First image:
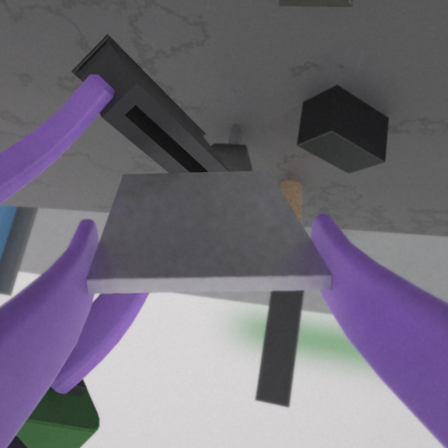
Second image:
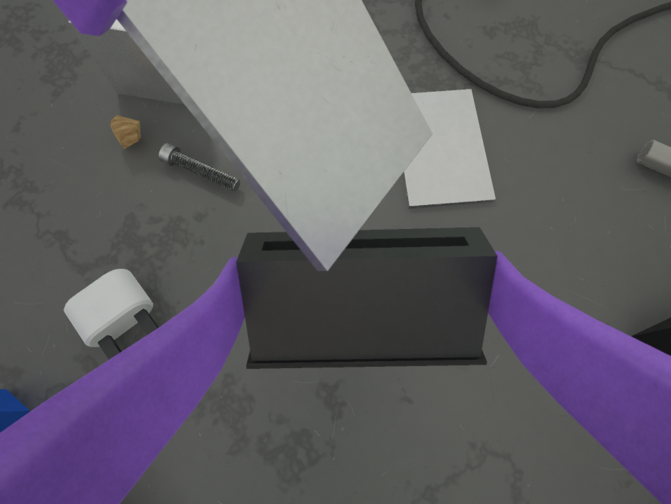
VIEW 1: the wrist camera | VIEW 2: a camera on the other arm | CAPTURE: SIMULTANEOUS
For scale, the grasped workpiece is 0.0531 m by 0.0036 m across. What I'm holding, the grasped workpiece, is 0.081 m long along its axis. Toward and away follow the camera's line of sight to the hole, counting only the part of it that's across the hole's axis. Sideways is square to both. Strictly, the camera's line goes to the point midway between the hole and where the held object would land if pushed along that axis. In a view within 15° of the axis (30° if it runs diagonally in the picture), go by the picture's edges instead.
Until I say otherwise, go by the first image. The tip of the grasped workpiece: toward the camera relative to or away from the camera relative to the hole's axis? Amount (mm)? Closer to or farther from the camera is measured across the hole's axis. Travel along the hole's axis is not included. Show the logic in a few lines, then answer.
The first image: tip at (195,177), hole at (175,150)
The second image: tip at (380,196), hole at (364,243)
Let g be the gap along the axis, d the offset away from the first image's camera, and s the offset to the right in the first image
s ≈ 0.8 mm
In the first image it looks 12.0 mm out along the axis: 0.66 g + 0.75 d = 12.0
In the second image it looks 12.0 mm out along the axis: 0.88 g - 0.06 d + 0.47 s = 12.0
Solving: g = 13.5 mm, d = 4.1 mm
Answer: away, 4.1 mm
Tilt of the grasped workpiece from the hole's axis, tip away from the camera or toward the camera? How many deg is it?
away, 30°
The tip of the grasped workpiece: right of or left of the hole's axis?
right
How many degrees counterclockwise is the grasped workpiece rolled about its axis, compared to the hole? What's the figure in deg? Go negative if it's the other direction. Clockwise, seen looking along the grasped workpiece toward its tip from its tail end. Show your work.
Across its tip, its midline runs from (123,178) to (268,175)
Matched to the hole, that would run from (146,123) to (241,227)
So it's rolled about 50° counterclockwise
Answer: +50
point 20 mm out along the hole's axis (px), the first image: (196,182)
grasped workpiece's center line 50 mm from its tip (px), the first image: (201,229)
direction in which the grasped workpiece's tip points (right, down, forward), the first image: [0.02, -0.38, 0.93]
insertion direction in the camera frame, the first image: [-0.36, -0.65, 0.67]
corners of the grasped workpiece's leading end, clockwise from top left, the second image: (422,136), (433,134), (327,271), (317,271)
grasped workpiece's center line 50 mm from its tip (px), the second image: (259,7)
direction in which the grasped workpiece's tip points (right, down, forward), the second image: [0.54, 0.71, 0.44]
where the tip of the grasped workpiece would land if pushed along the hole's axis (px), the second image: (379,243)
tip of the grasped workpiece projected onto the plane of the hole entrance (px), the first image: (181,156)
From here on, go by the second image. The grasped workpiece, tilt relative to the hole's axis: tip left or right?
right
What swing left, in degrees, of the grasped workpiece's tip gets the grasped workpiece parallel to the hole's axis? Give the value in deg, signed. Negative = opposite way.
+31
